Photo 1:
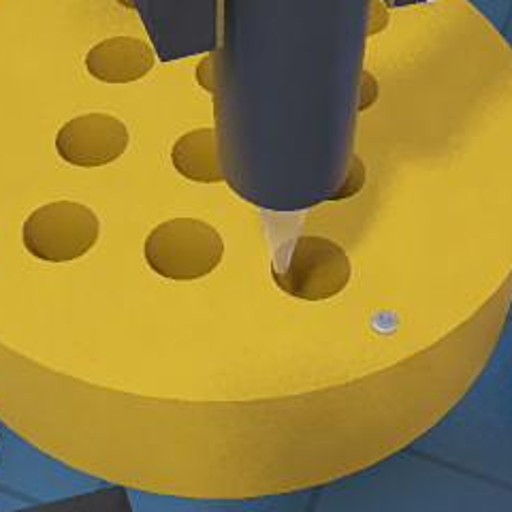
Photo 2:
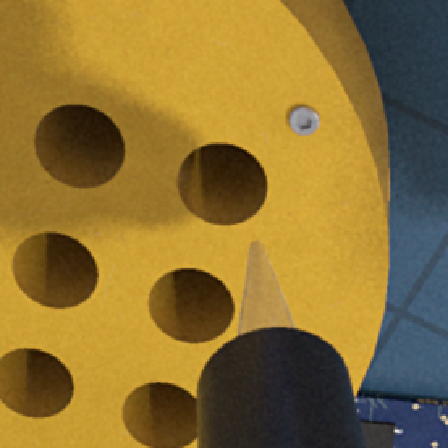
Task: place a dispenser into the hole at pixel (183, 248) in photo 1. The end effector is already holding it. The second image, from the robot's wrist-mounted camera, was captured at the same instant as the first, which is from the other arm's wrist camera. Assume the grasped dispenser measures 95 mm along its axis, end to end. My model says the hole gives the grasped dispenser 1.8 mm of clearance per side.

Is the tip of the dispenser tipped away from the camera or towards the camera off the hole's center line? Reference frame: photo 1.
Away
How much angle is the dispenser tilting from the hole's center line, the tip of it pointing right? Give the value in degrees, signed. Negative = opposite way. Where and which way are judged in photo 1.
1.3
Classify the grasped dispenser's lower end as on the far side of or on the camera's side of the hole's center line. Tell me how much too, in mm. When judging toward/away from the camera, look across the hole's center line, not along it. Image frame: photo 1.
Camera's side, 11.1 mm
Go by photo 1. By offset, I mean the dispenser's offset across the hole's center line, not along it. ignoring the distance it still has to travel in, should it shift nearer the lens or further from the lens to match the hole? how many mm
further from the lens, 11.1 mm
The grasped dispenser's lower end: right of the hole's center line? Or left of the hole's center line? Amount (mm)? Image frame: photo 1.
Right, 17.1 mm
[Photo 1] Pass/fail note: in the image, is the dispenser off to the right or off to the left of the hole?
Off to the right
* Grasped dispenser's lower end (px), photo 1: (281, 268)
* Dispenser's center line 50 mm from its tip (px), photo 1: (285, 99)
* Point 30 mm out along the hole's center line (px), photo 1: (177, 135)
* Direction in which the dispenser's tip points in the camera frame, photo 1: [0.07, 0.36, 0.93]
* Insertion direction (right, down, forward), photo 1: [0.04, 0.51, 0.86]
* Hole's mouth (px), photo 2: (191, 306)
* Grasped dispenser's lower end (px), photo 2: (256, 246)
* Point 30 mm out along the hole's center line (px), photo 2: (158, 414)
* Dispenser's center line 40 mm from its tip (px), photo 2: (276, 407)
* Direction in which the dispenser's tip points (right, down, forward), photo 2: [-0.10, -0.43, 0.90]
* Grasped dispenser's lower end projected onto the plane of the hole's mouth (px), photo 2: (262, 221)
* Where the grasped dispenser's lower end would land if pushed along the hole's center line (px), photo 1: (279, 297)
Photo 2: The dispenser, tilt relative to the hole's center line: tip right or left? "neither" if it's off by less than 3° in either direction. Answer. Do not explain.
Left
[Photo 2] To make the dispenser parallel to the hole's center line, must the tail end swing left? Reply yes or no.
Yes
